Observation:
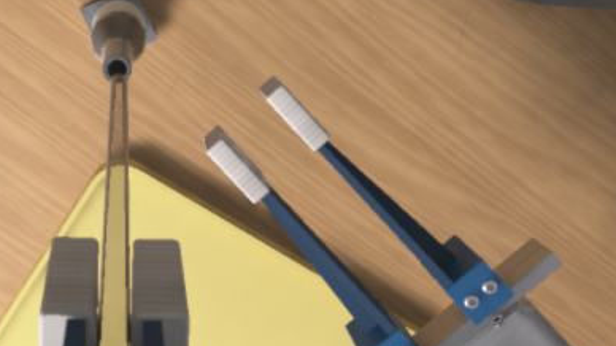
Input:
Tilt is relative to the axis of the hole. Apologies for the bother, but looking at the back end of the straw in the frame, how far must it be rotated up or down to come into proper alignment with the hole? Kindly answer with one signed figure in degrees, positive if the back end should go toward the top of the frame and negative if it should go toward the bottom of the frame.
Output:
+2°
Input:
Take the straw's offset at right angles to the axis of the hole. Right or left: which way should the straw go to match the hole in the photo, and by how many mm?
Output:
Left, 0.9 mm
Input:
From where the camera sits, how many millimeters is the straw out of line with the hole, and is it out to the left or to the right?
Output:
0.9 mm, to the right
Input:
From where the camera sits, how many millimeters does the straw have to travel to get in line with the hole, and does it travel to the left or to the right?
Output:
0.9 mm, to the left
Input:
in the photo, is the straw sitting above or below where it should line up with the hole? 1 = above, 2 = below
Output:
1
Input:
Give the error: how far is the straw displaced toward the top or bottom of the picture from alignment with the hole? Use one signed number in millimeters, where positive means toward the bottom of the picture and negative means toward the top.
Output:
-1.2 mm
